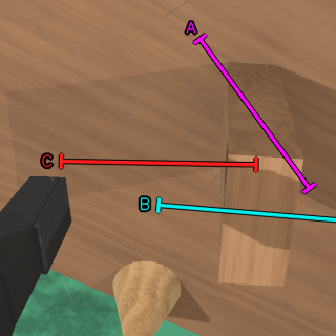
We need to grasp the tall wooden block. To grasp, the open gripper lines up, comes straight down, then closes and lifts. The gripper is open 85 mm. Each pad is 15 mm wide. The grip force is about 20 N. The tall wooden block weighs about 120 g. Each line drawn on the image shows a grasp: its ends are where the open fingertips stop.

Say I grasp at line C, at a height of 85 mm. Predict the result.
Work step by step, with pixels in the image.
Open fingertips: (61, 161) and (256, 164)
Way in: a finger hits the tall wooden block at (261, 178).
Answer: A finger hits the tall wooden block on the way in.
